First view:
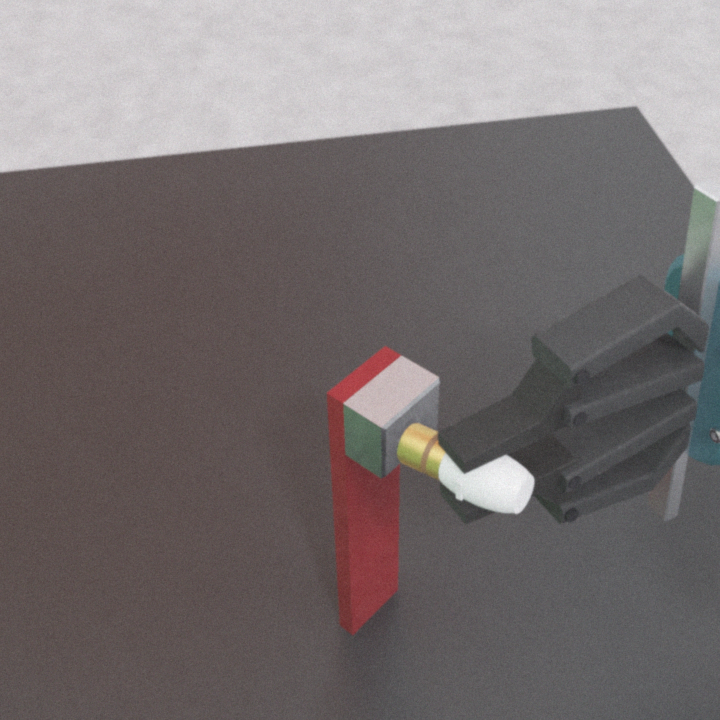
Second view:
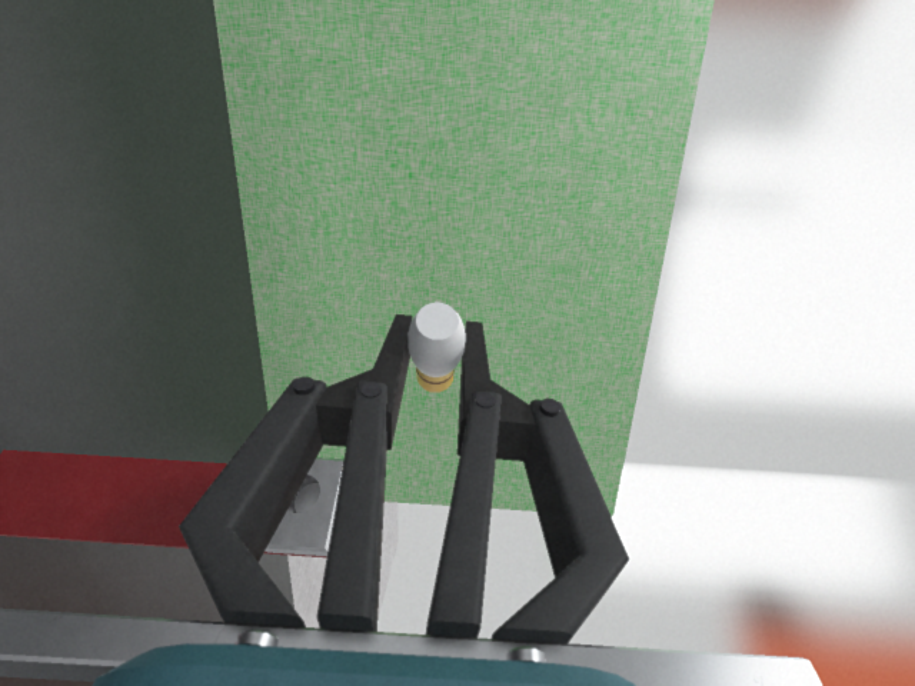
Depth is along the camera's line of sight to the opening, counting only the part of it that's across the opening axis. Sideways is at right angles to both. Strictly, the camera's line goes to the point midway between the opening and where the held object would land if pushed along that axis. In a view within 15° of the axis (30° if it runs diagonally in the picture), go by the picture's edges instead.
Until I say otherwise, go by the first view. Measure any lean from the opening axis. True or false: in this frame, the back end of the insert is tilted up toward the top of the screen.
True
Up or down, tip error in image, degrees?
Down 7.1°
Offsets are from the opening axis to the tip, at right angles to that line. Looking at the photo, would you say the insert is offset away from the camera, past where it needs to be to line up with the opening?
No
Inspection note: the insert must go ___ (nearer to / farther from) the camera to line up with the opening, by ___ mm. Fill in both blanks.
Farther from, 58.5 mm
